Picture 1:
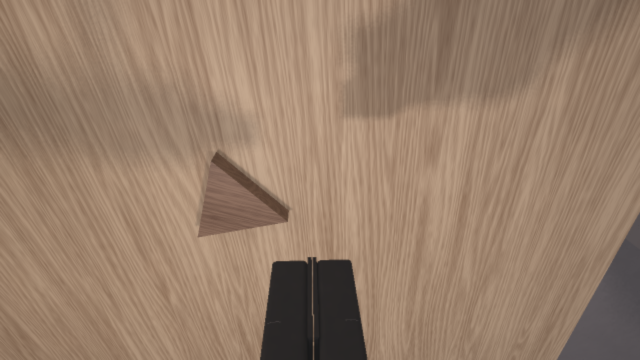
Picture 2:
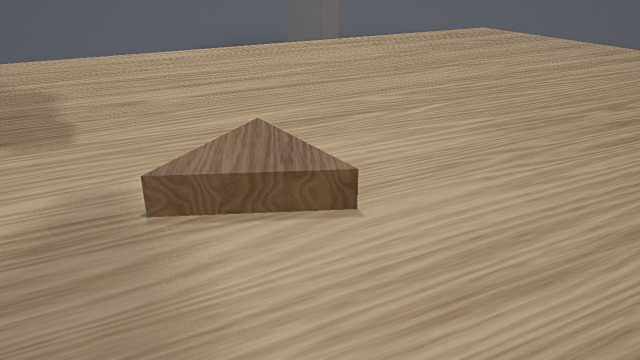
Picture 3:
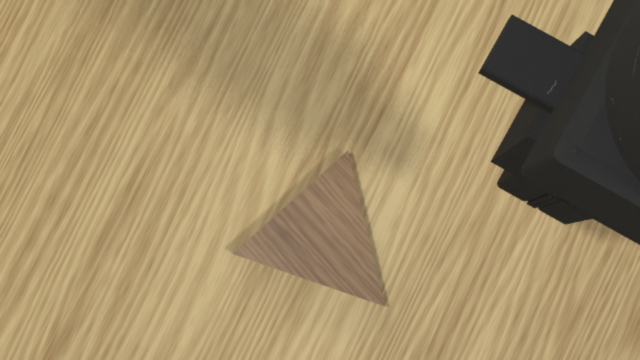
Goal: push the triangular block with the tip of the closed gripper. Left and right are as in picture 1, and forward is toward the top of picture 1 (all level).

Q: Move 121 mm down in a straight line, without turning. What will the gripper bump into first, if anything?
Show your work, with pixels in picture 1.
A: Path of the gripper's tip: [312, 276] to [310, 147]
Height above the table: 137 mm to 16 mm
Nothing is in the way.
Answer: Nothing
